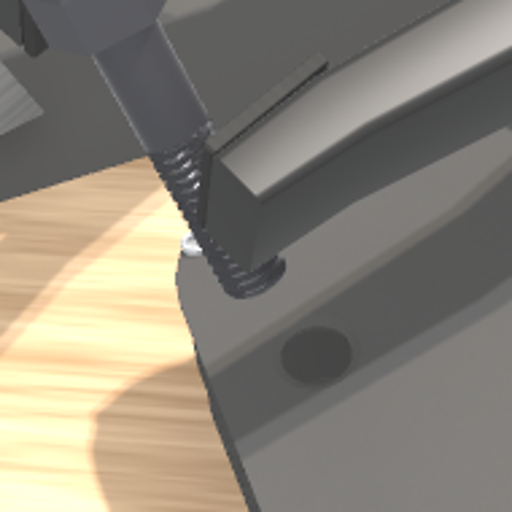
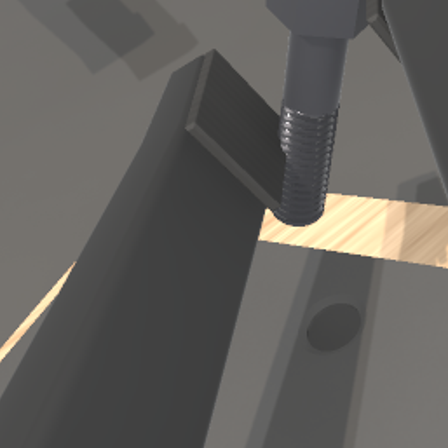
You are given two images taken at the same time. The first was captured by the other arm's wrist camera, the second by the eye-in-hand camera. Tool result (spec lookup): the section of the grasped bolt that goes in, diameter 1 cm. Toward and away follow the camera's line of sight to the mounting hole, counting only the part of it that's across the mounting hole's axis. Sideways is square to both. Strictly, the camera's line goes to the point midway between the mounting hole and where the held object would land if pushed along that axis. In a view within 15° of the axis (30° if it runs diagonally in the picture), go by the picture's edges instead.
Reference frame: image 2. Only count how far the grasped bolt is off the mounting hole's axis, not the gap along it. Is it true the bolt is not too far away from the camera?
No
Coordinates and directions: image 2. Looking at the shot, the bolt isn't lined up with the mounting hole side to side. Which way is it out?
Right
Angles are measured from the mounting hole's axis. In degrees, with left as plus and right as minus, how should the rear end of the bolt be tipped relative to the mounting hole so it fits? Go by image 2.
+23°
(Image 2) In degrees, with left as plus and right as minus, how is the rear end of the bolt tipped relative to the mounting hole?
-23°
